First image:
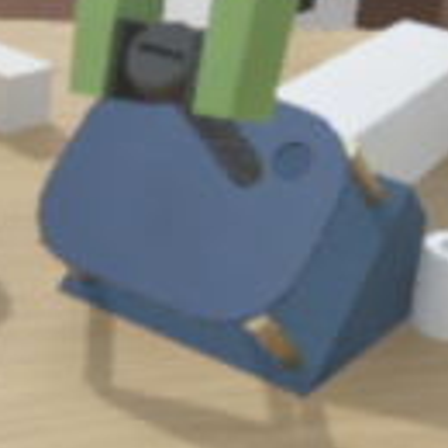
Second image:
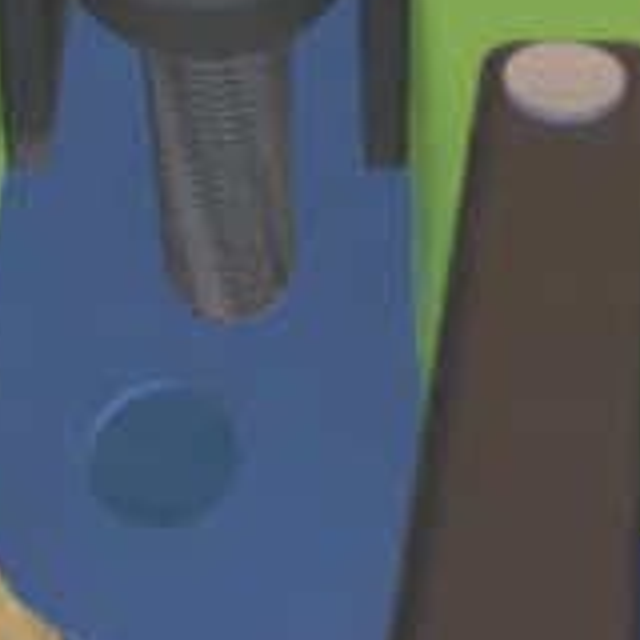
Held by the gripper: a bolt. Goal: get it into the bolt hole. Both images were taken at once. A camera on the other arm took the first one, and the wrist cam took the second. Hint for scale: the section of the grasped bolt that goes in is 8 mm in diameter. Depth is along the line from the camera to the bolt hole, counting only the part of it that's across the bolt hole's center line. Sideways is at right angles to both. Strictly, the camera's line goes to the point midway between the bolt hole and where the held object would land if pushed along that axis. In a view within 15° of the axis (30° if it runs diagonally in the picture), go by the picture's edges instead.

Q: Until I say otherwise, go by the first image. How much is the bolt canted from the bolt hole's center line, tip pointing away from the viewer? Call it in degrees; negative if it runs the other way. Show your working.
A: If it were straight, the bolt would be seen about 34° from end-on
It's seen about 35° from end-on
Its tail end leans 35 - 34 = 1° away from the viewer, so its tip points toward the viewer
Answer: -1

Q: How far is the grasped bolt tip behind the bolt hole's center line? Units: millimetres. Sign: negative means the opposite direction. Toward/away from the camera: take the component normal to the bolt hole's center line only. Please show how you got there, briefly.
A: The first image: tip at (247, 172), bolt hole at (292, 161)
The second image: tip at (230, 264), bolt hole at (162, 453)
Let g be the gap along the axis, d the offset away from the first image's camera, and s the offset to the right in the first image
s ≈ -9.3 mm
In the first image it looks 3.2 mm out along the axis: 0.54 g + 0.84 d + 0.02 s = 3.2
In the second image it looks 10.1 mm out along the axis: 0.36 g - 0.74 d - 0.57 s = 10.1
Solving: g = 9.3 mm, d = -2.0 mm
Answer: -2.0

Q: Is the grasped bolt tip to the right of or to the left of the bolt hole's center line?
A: Left
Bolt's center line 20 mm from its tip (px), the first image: (214, 125)
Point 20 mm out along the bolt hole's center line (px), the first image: (263, 116)
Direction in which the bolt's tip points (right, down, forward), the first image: [0.25, 0.50, 0.83]
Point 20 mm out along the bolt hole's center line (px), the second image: (138, 323)
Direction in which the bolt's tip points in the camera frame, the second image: [0.00, 0.56, 0.83]
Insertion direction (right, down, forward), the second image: [0.02, 0.57, 0.82]
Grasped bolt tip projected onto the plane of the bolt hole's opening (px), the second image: (237, 326)
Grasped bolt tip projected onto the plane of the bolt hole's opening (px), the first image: (261, 191)
